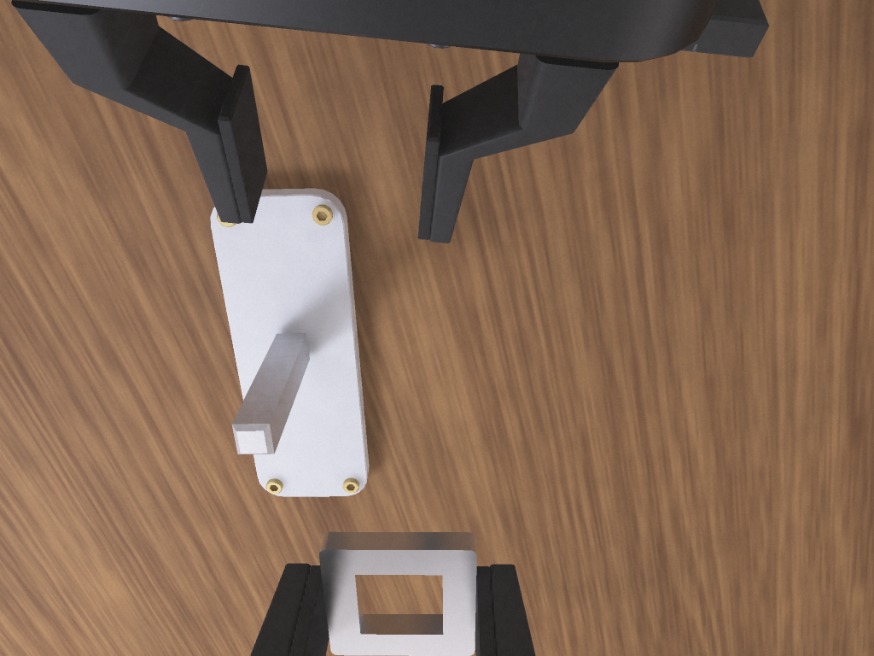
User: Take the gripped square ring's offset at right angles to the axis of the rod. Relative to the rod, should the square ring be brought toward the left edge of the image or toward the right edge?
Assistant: It should be brought toward the left edge.
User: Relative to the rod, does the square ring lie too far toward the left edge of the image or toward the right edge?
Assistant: It lies too far toward the right edge.
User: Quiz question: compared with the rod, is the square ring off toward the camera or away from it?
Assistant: Toward it
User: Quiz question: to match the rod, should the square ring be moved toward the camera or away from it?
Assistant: Away from it
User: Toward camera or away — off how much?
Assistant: 12.2 mm toward the camera.
